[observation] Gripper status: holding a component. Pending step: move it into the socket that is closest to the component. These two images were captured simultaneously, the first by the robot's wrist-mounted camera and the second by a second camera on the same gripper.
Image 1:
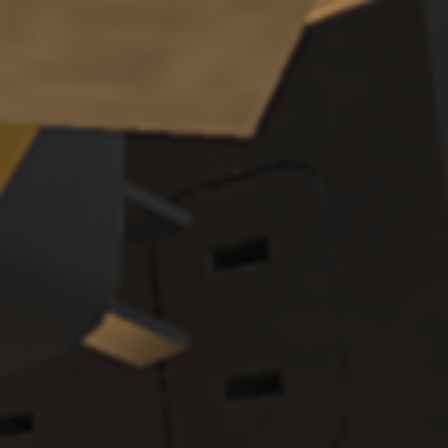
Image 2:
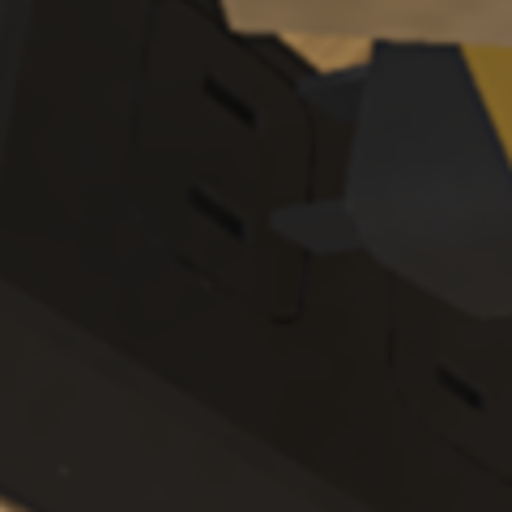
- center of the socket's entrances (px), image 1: (243,319)
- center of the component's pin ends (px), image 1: (168,290)
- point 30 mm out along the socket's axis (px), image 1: (1,294)
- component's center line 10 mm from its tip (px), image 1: (89,254)
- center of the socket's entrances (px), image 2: (227,155)
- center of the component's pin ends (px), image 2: (305,166)
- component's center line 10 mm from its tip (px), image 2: (393,149)
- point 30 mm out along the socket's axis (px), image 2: (502,16)
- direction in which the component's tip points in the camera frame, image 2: [-0.79, 0.14, 0.60]
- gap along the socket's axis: 6.9 mm
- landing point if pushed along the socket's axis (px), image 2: (246,195)
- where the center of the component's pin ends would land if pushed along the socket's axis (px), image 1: (218,296)
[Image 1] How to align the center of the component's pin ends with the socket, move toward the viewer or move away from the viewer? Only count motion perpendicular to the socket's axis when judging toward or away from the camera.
toward
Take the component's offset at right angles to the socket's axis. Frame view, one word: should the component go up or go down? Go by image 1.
down
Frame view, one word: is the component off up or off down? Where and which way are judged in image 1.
up
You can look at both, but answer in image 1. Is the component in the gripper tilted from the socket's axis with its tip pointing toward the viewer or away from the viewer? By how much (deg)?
5° toward
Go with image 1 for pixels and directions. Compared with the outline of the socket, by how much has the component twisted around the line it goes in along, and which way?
Anticlockwise, 7°.
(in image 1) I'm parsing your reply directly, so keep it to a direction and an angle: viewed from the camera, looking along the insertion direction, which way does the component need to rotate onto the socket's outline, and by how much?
clockwise 7°
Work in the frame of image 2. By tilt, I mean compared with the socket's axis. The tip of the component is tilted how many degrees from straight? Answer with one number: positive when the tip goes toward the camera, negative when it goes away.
-11°
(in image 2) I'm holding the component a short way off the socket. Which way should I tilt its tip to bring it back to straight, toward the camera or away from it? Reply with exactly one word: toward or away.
toward
